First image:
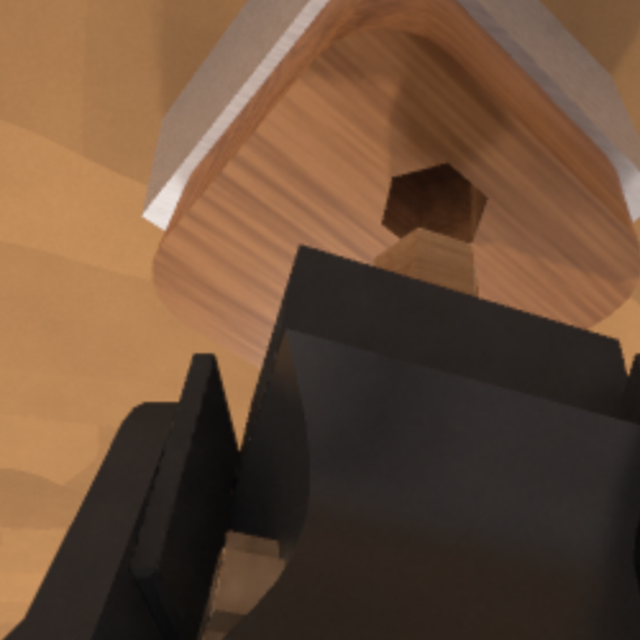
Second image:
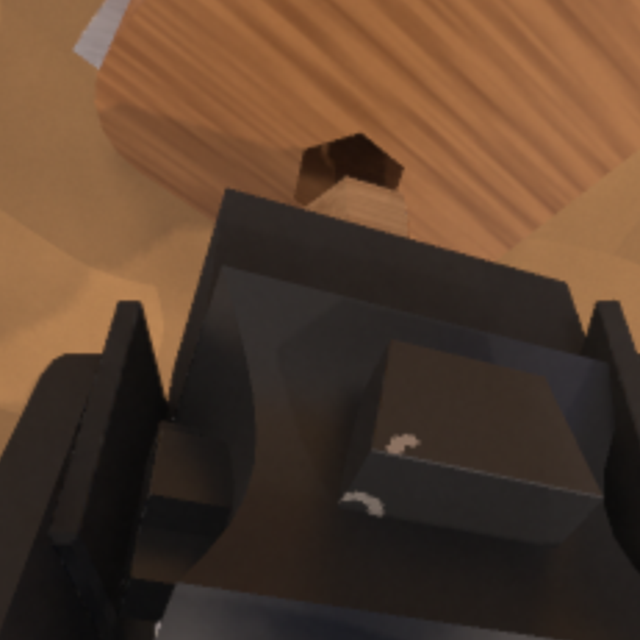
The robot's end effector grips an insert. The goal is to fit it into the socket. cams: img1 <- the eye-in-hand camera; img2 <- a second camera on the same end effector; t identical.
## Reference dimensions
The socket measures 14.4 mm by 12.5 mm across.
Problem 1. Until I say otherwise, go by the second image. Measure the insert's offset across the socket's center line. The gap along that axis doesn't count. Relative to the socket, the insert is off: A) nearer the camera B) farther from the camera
A

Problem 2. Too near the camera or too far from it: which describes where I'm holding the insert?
Too near the camera.

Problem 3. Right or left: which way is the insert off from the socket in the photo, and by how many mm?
Right, 0.7 mm

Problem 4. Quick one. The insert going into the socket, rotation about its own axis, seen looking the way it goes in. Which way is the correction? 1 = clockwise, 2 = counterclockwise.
1

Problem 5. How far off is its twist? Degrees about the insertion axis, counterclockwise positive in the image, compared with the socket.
+23
